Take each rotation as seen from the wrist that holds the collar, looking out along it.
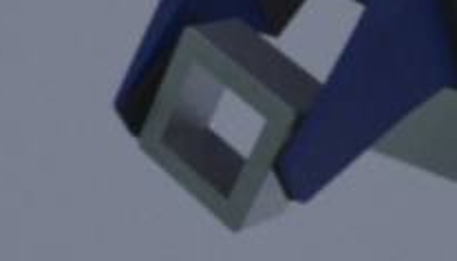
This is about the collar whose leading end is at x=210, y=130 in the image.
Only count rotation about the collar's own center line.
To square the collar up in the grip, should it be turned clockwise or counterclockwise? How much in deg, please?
clockwise, 20.1°
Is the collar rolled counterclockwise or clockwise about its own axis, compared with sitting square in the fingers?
counterclockwise
